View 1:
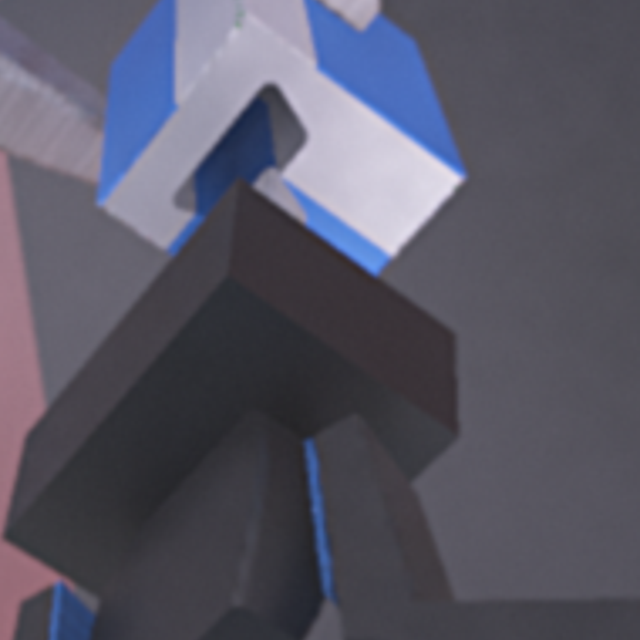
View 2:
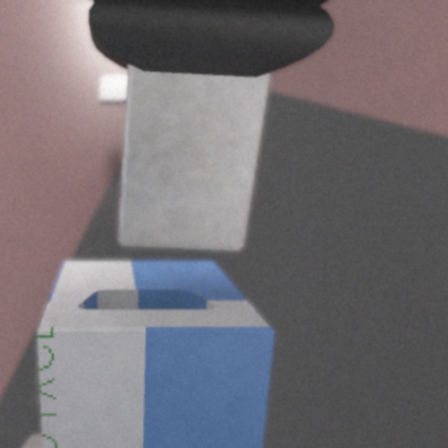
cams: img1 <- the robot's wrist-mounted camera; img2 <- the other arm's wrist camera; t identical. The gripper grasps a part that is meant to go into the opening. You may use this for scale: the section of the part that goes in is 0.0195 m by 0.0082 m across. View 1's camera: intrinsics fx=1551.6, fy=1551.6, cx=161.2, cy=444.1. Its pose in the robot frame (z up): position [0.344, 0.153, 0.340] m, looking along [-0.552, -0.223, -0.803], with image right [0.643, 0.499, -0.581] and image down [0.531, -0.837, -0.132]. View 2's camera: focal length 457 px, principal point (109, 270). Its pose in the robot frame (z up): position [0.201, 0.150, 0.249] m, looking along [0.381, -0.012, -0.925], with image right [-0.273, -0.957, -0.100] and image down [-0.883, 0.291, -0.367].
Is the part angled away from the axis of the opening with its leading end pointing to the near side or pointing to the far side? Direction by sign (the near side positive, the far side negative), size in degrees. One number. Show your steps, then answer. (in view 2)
If it were straight, the part would be seen about 78° from end-on
It's seen about 75° from end-on
Its tail end leans 78 - 75 = 3° to the near side, so its leading end points to the far side
=> -3
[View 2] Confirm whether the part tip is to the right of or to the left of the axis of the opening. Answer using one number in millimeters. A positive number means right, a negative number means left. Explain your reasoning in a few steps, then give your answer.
Leading end at (177, 241), opening at (145, 298)
Gap along the axis ≈ 8.3 mm
Pushed straight in, it lands at (175, 290)
Its miss has a component of 30.0 px right
Scale that way ≈ 6.25 px/mm
Offset = 30.0 / 6.25 = 4.8 mm
=> 4.8
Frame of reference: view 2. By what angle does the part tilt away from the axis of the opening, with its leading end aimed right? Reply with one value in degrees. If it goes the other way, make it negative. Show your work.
Leading end at (177, 241)
30 mm back along its center line: (198, 32)
If it were straight, that would be at (186, 35)
The difference has a component of 12.1 px right
At about 7.22 px/mm, that's 12.1 / 7.22 = 1.7 mm
Its tail end leans asin(1.7 / 30) = 3° that way, so its leading end points left
=> -3
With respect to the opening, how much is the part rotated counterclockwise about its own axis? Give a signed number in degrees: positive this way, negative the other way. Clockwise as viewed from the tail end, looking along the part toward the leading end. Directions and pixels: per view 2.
1
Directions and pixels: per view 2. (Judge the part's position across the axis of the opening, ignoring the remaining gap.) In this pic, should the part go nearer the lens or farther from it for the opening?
Nearer
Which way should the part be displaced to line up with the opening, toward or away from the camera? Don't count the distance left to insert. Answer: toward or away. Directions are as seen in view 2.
toward
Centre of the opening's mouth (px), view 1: (245, 161)
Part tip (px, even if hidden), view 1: (248, 239)
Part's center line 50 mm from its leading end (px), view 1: (224, 461)
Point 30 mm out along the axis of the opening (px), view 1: (255, 269)
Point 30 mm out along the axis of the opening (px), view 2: (149, 94)
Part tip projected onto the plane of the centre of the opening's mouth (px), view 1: (245, 211)
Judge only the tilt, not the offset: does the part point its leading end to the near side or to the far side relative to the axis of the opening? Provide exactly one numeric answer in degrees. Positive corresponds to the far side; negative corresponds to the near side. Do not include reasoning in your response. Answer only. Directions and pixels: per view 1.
1
